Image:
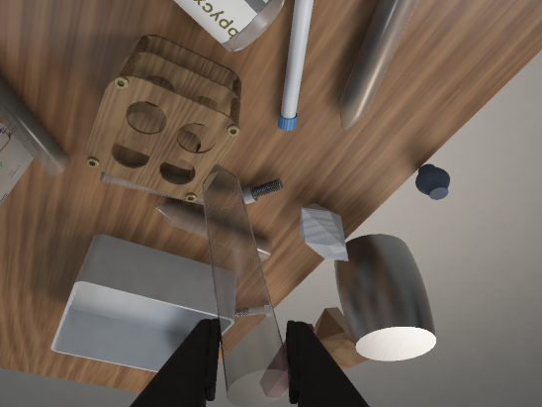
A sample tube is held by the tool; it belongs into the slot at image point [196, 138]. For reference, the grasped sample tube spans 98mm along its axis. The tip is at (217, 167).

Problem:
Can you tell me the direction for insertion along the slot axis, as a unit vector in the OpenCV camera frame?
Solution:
[0.02, -0.62, 0.78]

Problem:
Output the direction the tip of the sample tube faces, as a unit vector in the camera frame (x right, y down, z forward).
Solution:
[-0.18, -0.50, 0.85]

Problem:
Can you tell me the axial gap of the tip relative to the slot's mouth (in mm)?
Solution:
15.6 mm

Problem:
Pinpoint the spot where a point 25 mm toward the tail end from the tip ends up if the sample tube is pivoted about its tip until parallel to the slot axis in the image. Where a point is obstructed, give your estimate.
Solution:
(212, 208)

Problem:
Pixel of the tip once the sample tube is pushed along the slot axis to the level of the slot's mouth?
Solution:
(219, 146)

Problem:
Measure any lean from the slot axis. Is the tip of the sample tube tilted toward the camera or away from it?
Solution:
away

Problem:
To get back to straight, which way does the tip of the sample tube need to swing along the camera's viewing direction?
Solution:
Toward the camera

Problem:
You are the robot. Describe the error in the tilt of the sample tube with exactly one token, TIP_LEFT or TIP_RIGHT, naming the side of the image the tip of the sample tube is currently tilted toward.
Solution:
TIP_LEFT

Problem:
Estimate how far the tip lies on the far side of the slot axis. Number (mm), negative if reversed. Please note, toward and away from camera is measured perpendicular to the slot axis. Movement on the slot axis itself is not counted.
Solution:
2.5

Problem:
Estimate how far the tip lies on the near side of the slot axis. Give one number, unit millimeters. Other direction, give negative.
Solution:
-2.5

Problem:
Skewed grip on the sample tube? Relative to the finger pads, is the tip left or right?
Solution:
Left

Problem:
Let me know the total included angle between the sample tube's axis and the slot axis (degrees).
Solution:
14°
